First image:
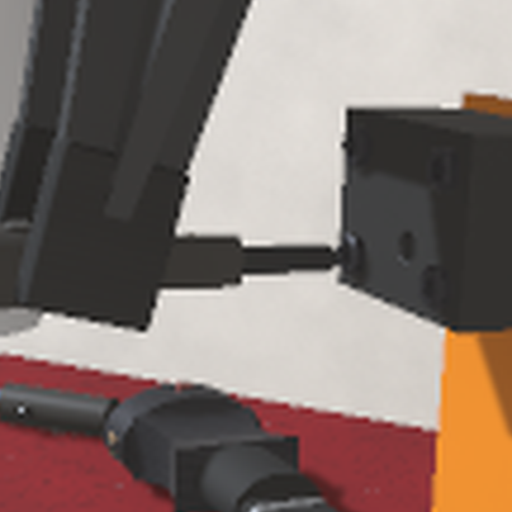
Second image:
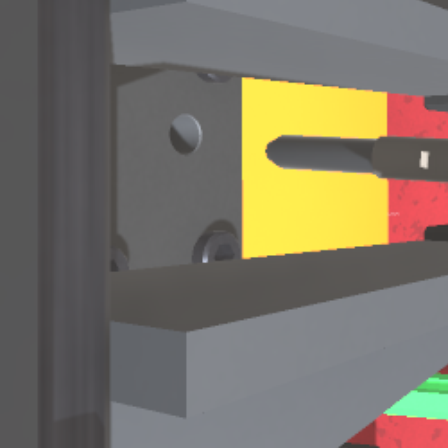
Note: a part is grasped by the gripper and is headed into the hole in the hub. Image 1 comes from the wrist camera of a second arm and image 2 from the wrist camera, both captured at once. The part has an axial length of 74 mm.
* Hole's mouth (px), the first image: (407, 247)
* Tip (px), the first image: (336, 257)
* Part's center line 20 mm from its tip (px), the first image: (202, 261)
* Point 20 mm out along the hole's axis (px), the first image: (282, 252)
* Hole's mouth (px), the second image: (186, 134)
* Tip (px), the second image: (272, 151)
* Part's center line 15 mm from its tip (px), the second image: (387, 157)
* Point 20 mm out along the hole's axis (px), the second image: (336, 132)
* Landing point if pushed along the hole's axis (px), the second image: (196, 151)
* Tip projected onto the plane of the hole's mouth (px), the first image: (399, 255)

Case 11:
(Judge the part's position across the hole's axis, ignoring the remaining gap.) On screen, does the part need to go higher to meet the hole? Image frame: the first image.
Yes

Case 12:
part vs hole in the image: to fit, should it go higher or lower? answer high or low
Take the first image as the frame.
high

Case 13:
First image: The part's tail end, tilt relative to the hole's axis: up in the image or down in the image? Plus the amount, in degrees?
Up, 1°

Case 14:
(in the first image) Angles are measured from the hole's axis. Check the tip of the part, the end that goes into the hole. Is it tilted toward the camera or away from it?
Toward the camera

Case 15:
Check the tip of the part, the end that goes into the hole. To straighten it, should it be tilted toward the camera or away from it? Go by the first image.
Away from it

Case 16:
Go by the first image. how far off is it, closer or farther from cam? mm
farther, 2.2 mm

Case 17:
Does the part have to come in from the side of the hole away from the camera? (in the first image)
Yes
